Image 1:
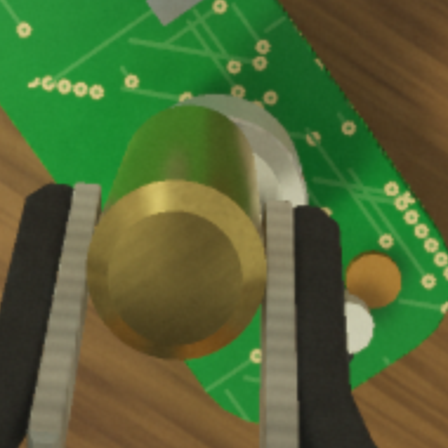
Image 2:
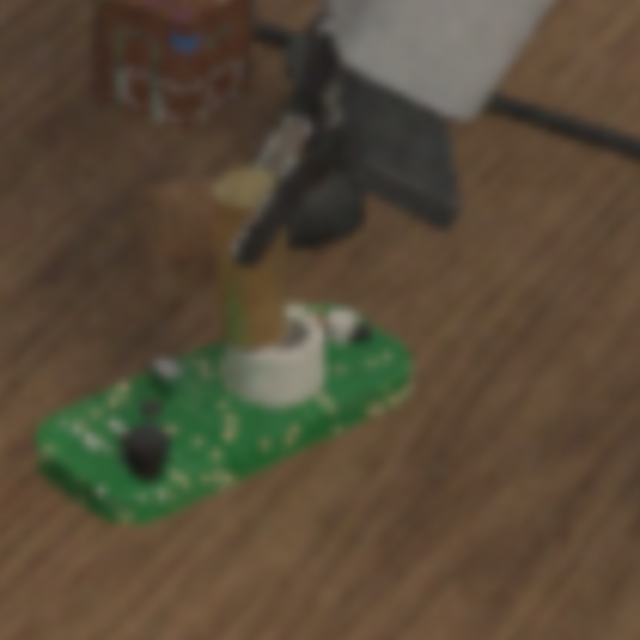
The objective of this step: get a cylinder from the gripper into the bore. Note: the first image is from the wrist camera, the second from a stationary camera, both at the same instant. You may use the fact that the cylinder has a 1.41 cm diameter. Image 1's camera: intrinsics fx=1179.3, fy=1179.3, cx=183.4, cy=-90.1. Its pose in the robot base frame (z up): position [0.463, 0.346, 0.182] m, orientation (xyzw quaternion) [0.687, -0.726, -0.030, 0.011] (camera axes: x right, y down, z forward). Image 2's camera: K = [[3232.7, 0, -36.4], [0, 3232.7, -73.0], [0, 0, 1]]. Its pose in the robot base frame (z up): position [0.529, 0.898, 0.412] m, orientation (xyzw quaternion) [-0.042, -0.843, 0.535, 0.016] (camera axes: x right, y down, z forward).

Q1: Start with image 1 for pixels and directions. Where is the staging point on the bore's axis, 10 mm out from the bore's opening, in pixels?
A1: (216, 239)
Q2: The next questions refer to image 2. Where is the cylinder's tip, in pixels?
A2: (253, 338)
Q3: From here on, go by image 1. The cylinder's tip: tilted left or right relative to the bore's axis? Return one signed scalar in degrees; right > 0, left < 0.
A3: 0.8
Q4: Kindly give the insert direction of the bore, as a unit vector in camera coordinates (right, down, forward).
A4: [0.02, -0.06, 1.00]
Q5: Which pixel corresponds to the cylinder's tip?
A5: (190, 167)
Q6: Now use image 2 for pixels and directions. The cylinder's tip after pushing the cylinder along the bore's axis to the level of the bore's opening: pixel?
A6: (253, 339)
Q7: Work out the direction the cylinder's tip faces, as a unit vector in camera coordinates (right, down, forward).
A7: [0.06, 0.90, 0.44]
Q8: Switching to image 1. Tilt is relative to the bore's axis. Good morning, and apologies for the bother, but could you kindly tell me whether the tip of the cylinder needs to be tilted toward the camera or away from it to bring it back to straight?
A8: Toward
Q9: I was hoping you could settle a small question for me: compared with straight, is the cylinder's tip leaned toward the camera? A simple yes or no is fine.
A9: No
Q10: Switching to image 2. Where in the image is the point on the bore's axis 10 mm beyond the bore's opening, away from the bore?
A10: (275, 289)
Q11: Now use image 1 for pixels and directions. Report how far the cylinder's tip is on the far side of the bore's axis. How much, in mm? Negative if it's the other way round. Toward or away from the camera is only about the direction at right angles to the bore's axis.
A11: -4.4
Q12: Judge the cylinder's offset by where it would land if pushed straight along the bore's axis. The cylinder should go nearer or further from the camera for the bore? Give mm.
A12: Further, 4.4 mm.
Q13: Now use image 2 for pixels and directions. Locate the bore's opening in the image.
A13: (274, 331)
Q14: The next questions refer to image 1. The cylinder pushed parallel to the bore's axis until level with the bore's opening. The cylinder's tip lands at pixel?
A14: (190, 166)
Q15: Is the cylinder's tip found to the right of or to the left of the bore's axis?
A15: Left
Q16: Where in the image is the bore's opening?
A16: (215, 207)
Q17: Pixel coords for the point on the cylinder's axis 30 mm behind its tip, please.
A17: (178, 251)
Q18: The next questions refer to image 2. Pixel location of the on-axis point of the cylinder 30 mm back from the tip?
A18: (249, 210)
